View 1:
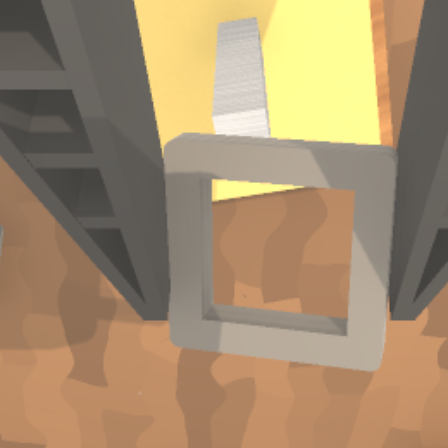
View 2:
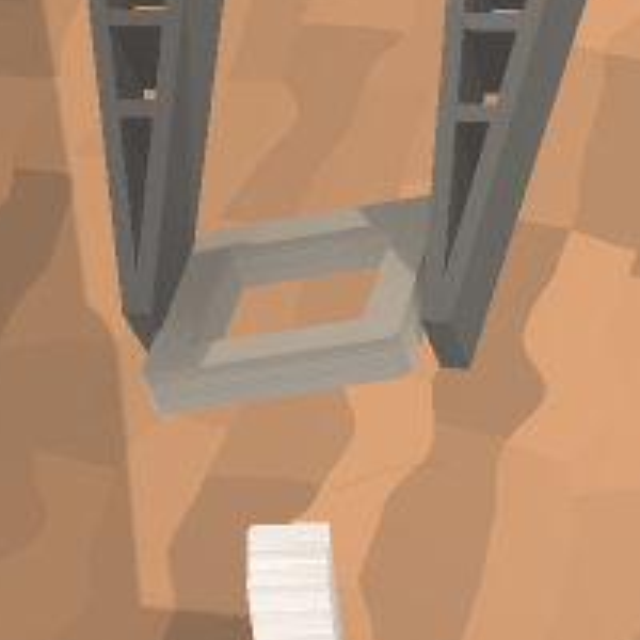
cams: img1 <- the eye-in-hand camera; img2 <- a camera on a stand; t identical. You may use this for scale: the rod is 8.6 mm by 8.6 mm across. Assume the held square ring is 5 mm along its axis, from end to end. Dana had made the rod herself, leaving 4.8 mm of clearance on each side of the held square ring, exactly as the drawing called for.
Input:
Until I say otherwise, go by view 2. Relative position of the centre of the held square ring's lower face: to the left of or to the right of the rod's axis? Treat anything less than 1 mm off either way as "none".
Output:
Right
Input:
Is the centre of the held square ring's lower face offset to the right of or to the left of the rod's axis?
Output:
Right
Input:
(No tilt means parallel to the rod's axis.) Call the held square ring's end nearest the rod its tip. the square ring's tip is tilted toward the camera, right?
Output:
yes
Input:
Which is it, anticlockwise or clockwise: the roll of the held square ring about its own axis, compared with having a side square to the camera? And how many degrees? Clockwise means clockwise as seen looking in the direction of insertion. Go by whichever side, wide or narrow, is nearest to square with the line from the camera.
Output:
Clockwise, 22 deg
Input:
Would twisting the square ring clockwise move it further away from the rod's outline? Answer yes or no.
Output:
Yes
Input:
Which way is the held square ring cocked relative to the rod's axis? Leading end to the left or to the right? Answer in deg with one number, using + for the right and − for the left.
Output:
+12
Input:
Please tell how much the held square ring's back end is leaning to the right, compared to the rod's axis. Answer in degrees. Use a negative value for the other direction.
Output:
-12
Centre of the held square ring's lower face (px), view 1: [282, 244]
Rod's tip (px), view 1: [243, 137]
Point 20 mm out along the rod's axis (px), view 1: [244, 196]
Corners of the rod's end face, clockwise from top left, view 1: [212, 116], [265, 108], [272, 156], [221, 164]
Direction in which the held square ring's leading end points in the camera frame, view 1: [0.22, -0.33, 0.92]
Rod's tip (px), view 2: [288, 554]
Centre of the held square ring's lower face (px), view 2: [308, 323]
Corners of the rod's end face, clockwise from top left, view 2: [248, 525], [329, 522], [328, 583], [247, 586]
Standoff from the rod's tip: 34.3 mm
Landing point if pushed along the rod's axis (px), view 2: [332, 550]
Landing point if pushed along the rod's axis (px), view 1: [271, 130]
